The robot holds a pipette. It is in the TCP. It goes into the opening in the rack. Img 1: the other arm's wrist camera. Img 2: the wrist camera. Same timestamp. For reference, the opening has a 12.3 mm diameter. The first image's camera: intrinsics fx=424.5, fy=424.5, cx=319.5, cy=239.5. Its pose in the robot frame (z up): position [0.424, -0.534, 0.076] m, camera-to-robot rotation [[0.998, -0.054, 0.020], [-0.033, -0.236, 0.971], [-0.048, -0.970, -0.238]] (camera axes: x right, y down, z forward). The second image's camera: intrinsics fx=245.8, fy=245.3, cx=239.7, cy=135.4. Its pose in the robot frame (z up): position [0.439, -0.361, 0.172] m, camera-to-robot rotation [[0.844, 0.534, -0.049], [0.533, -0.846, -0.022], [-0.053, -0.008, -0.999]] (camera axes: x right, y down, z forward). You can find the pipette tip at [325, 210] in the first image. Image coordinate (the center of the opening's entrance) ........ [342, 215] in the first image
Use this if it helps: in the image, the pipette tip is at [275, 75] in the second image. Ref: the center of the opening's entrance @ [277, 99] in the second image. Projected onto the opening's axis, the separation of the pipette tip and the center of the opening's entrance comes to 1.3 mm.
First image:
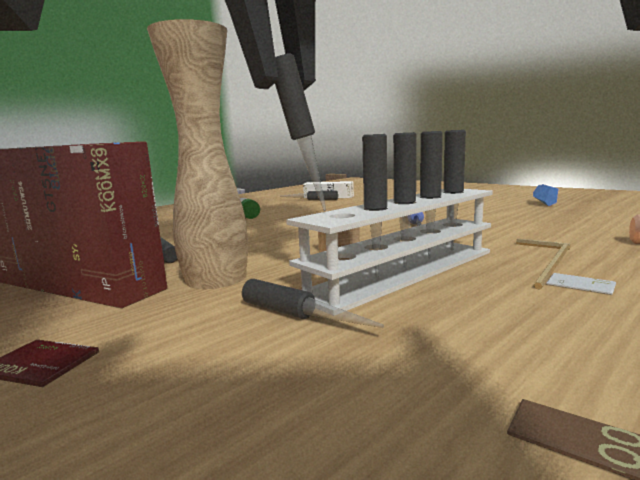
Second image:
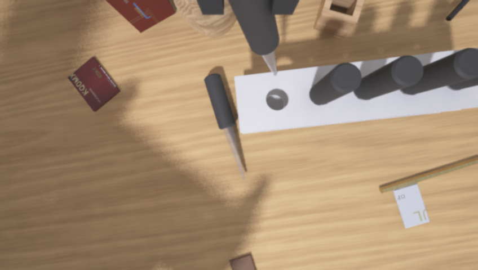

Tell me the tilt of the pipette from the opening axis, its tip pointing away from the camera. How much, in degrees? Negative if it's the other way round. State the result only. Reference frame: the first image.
2

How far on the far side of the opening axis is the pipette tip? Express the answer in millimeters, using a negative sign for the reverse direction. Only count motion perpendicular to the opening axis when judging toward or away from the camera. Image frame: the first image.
9.6

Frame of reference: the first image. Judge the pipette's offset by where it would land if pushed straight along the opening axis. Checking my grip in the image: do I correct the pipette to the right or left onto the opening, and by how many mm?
Right, 8.2 mm

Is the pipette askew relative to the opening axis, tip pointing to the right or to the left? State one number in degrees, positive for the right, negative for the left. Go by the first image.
13
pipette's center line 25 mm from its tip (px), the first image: [310, 161]
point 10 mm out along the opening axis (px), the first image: [341, 194]
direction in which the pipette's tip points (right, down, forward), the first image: [0.28, 0.93, 0.25]
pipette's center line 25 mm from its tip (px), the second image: [268, 54]
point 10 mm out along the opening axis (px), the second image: [279, 95]
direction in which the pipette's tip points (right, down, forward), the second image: [0.25, 0.12, 0.96]
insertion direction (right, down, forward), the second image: [0.05, 0.01, 1.00]
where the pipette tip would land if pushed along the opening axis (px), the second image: [275, 75]
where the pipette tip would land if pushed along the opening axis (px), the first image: [325, 212]
